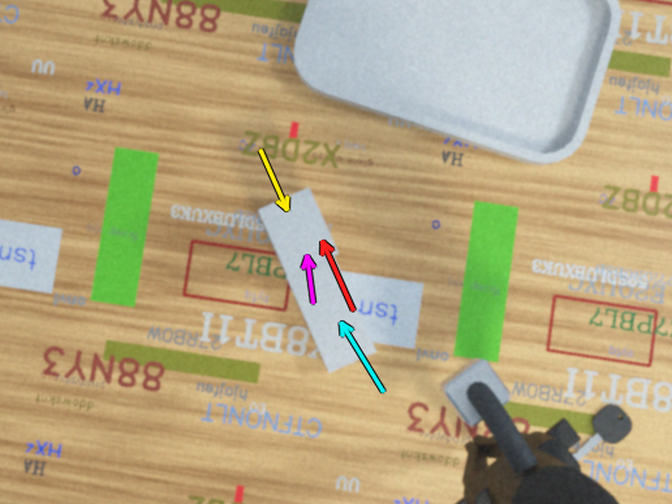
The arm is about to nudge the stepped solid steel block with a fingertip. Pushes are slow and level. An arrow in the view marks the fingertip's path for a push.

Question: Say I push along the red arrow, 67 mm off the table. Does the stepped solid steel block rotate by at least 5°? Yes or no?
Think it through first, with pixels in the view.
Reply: The push goes from (353, 309) to (322, 242).
In the view, it goes mostly up.
The center of mass is at (306, 255).
The push's line passes right of the center of mass.
Pushing up, right of the center of mass, turns it counterclockwise.
Answer: Yes
